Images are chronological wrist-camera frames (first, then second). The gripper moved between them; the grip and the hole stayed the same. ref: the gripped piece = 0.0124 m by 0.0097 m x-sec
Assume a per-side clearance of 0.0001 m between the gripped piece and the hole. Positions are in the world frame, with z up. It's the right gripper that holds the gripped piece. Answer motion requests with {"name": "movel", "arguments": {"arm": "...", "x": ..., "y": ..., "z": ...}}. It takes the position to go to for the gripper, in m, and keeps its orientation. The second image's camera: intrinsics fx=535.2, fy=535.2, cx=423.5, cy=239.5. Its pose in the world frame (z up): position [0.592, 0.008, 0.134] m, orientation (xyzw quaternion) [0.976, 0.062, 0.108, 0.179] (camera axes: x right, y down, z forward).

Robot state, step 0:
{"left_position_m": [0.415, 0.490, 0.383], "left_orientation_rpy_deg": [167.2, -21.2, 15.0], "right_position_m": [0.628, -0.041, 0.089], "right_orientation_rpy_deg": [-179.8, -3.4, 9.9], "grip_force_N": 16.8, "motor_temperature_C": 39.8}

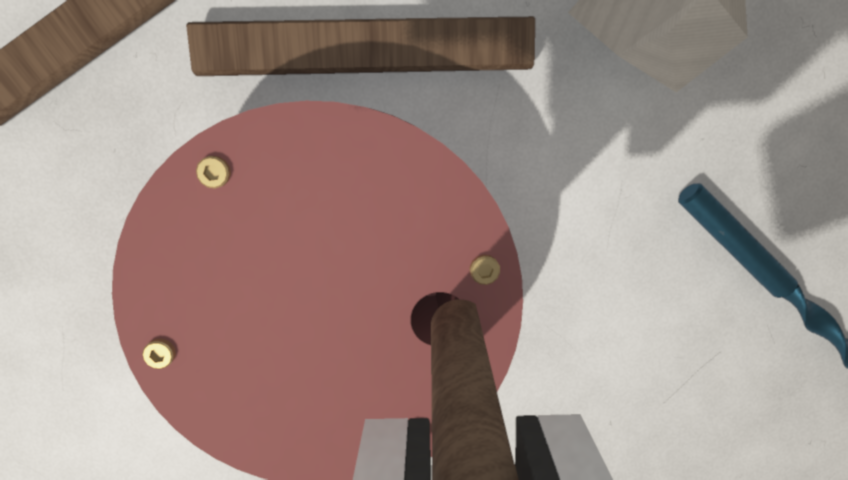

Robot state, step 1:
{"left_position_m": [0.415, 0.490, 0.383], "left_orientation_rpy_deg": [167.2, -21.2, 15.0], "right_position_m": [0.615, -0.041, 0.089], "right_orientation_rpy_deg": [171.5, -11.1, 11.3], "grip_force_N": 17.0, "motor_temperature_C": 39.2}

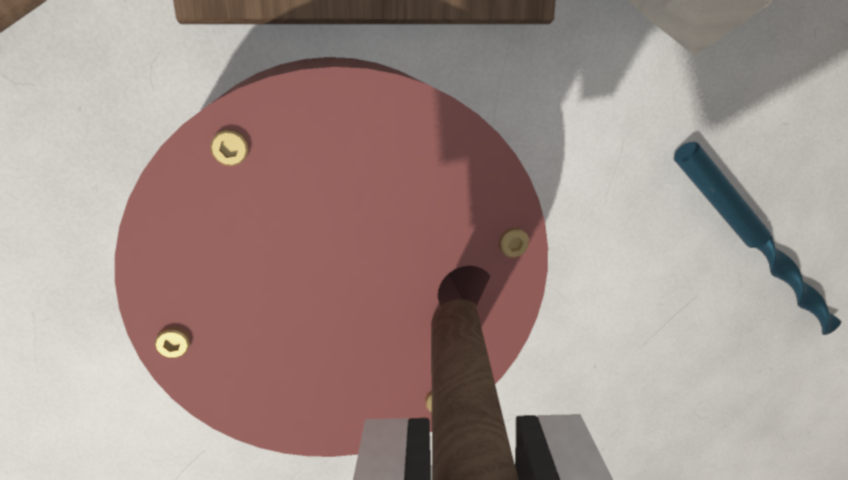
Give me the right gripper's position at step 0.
[0.628, -0.041, 0.089]

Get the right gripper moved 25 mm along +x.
{"name": "movel", "arguments": {"arm": "right", "x": 0.640, "y": -0.041, "z": 0.089}}
